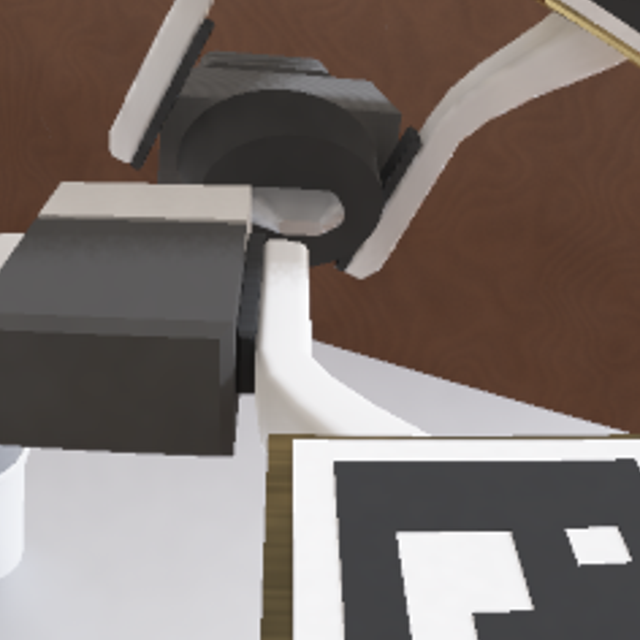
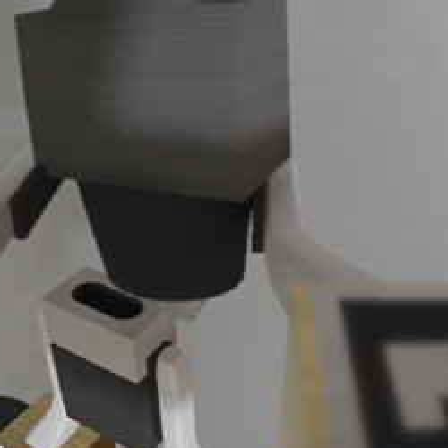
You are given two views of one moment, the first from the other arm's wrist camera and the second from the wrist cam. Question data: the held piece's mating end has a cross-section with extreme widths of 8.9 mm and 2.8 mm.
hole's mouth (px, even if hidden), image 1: (156, 238)
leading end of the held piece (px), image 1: (300, 227)
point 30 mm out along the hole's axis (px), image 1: (194, 137)
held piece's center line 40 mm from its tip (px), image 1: (262, 117)
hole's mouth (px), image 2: (106, 300)
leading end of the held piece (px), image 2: (180, 316)
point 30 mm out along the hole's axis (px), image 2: (89, 77)
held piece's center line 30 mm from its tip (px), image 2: (151, 66)
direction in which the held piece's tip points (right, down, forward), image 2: [0.03, 0.93, 0.36]
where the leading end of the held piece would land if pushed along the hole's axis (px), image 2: (180, 332)
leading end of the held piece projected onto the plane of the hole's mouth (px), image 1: (300, 239)
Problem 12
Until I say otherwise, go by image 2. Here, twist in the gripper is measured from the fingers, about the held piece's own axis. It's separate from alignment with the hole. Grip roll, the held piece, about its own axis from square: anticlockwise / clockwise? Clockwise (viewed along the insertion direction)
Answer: clockwise
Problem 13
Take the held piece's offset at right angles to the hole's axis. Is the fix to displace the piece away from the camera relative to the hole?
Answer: Yes
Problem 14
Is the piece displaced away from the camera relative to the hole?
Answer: No
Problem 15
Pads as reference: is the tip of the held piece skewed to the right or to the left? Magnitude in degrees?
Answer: right, 5°
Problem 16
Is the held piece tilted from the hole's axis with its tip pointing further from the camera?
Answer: no
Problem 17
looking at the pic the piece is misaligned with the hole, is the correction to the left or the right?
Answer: to the left
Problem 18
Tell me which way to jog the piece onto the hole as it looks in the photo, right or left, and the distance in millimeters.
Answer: Left, 9 millimeters
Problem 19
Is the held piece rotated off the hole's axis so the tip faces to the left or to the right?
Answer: right
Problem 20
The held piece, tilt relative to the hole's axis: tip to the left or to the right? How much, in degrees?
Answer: right, 4°
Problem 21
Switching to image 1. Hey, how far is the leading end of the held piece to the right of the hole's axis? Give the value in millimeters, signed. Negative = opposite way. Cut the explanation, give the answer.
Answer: +12
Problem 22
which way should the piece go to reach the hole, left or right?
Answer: left
